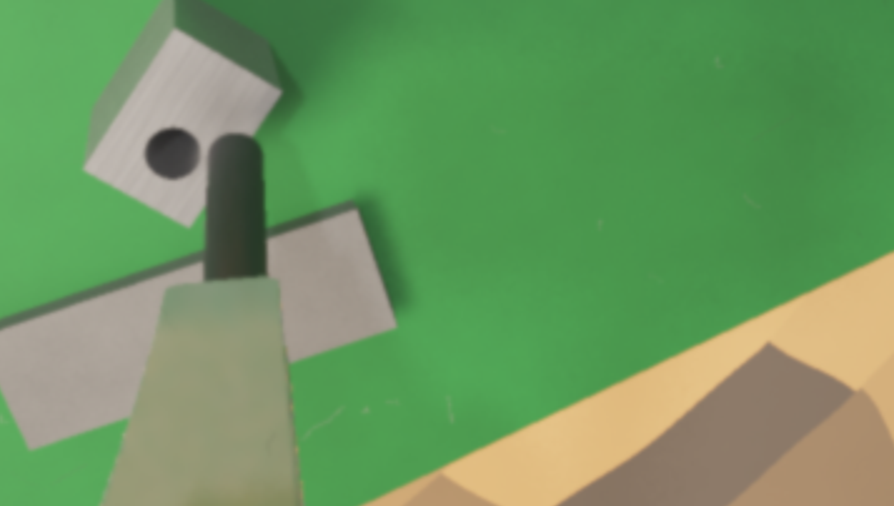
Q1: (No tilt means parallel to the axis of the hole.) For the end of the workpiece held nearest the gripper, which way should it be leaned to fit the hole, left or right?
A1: right
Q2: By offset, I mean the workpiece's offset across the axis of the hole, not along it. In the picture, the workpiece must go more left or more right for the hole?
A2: More left
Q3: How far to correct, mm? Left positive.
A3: 12 mm
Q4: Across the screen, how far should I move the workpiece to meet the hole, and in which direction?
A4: 12 mm to the left
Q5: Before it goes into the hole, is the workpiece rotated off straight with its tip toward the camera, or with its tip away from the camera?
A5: It's rotated with its tip toward the camera.
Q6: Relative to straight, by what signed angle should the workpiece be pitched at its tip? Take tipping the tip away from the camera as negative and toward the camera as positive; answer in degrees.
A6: -8°
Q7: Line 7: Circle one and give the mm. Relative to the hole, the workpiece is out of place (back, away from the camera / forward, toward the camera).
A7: Forward, toward the camera, 3 mm
